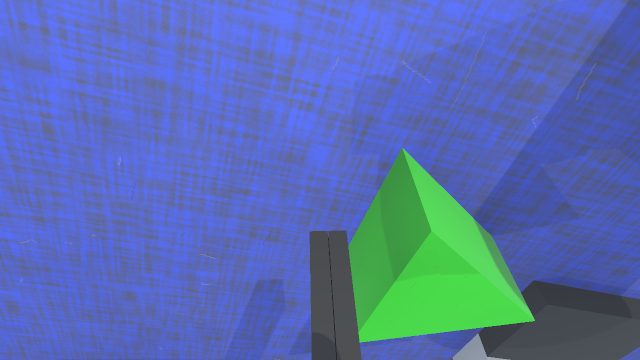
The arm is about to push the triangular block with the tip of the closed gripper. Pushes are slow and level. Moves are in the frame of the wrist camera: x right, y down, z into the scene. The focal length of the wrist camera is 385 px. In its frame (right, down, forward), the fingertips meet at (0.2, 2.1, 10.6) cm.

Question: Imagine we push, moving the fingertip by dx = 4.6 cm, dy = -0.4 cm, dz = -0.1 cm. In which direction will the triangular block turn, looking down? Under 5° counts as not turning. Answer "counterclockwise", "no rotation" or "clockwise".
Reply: clockwise
